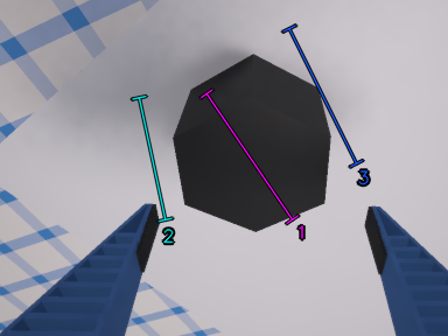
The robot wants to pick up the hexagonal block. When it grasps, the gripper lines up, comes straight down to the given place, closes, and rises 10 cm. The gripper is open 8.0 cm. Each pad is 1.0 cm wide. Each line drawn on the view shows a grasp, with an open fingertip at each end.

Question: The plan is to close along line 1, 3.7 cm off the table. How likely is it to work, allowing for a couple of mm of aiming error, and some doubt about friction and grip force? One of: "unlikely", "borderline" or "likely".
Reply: likely
